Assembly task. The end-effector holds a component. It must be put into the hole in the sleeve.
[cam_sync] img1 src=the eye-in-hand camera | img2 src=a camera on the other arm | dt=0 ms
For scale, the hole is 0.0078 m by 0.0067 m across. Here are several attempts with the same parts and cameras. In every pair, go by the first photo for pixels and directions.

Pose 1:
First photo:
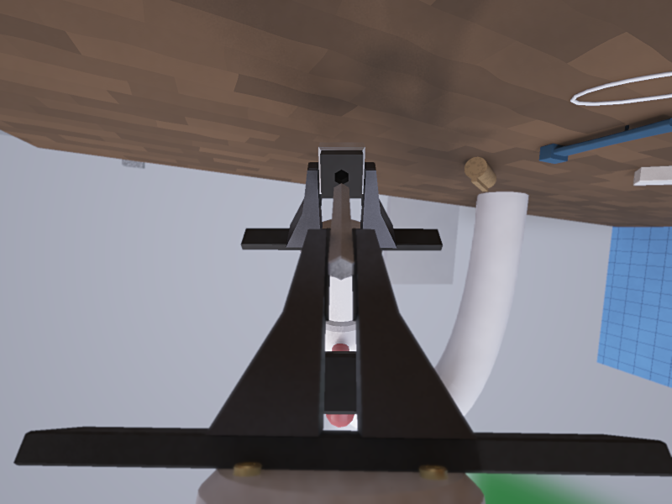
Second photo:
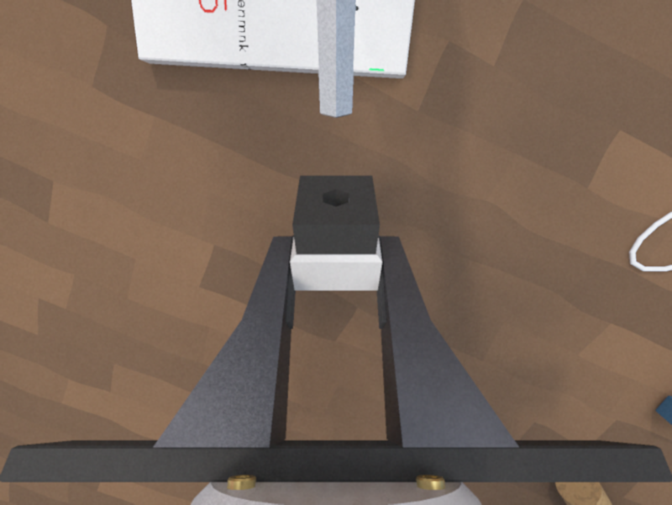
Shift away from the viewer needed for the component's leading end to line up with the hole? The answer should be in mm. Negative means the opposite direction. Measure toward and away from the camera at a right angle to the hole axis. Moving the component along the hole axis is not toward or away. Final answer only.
0.0

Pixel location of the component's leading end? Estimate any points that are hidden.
(341, 191)

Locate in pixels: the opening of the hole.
(341, 177)

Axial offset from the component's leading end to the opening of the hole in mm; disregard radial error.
21.3 mm

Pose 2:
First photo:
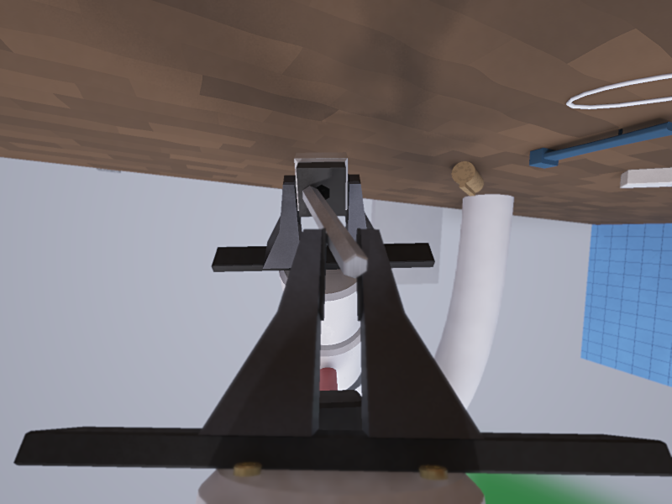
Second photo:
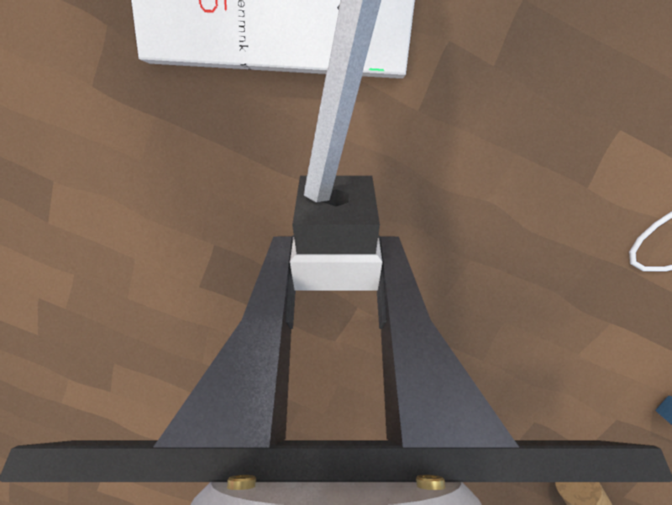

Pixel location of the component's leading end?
(310, 193)

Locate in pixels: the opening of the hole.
(321, 193)

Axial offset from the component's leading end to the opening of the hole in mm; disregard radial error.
0.8 mm

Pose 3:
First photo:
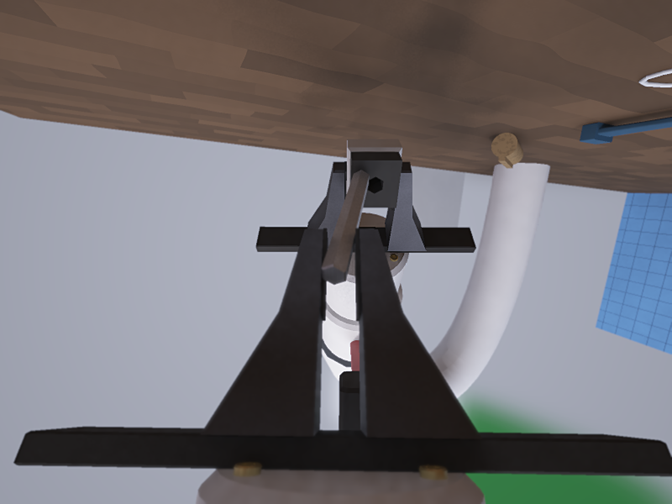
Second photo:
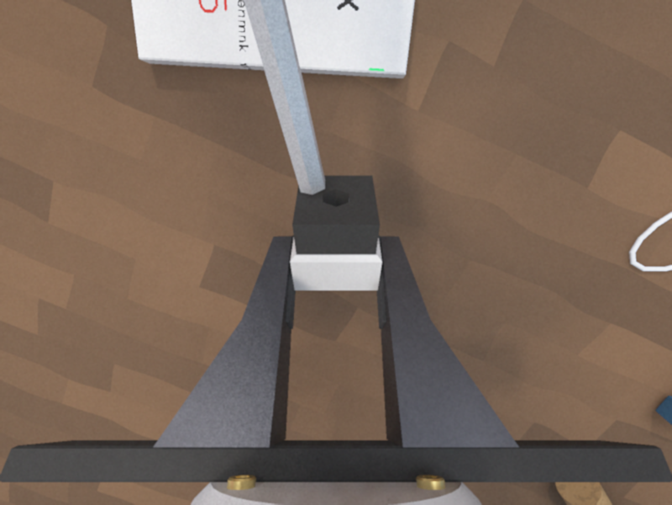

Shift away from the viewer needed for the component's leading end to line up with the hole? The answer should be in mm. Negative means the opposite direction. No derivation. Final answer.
4.7

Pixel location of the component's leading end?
(361, 177)

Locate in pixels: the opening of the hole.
(375, 185)

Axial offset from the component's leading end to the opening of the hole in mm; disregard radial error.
0.6 mm

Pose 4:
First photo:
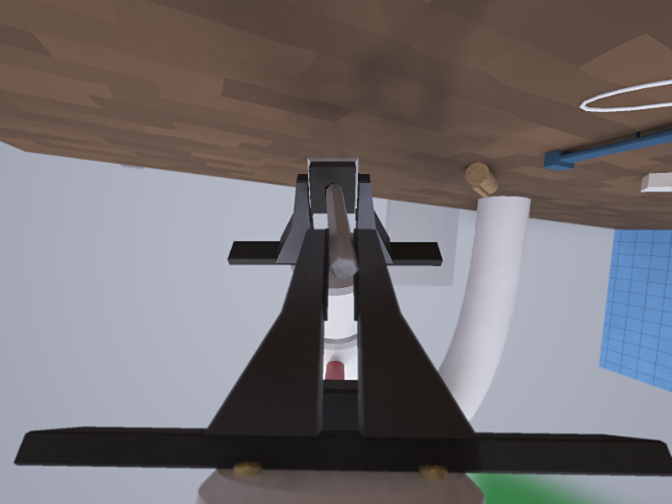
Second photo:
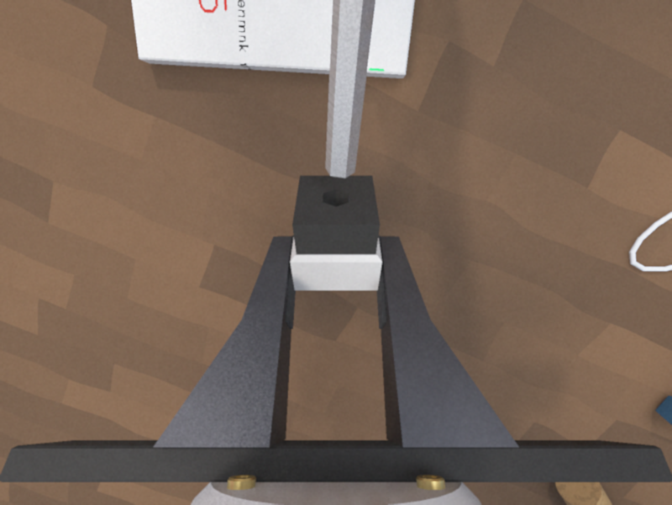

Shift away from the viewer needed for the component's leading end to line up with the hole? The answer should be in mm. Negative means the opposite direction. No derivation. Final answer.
2.2

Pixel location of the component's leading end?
(334, 191)

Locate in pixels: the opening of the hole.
(332, 191)

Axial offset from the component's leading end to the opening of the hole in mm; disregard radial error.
6.2 mm

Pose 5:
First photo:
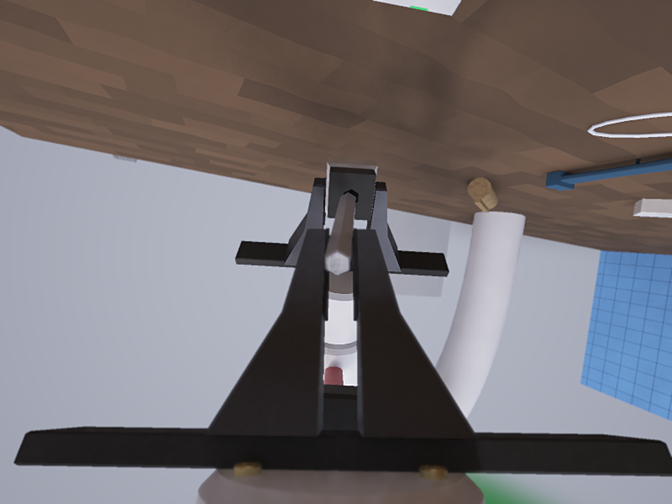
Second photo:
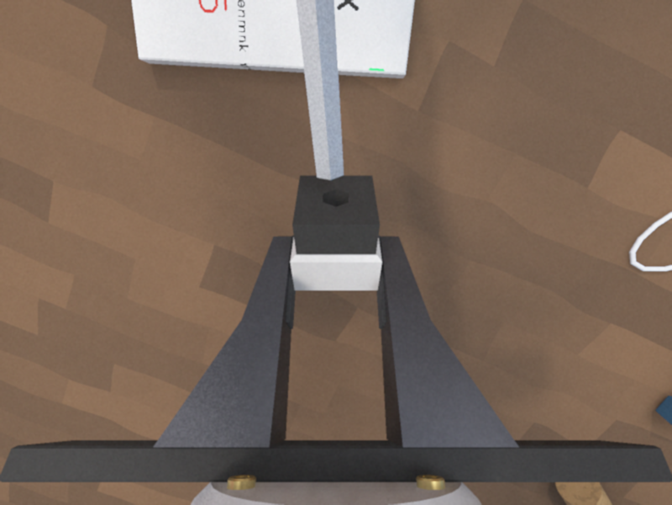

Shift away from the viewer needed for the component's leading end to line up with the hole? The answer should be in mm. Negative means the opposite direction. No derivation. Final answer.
0.8

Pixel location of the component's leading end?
(348, 200)

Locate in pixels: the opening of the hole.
(350, 197)

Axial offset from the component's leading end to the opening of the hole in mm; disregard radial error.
6.4 mm
